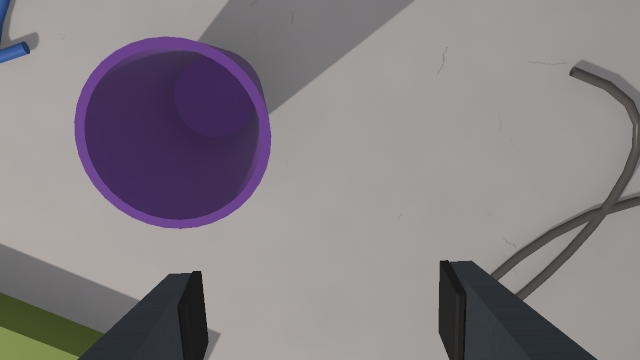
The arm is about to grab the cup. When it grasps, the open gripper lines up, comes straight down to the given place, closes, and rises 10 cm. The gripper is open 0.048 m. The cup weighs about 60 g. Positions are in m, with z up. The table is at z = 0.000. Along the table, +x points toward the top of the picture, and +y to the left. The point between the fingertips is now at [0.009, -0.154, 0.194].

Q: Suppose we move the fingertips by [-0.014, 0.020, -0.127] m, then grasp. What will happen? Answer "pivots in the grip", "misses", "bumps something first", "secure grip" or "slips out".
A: bumps something first

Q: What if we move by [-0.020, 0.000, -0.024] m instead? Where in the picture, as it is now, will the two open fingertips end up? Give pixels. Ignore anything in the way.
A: [225, 331] and [414, 323]
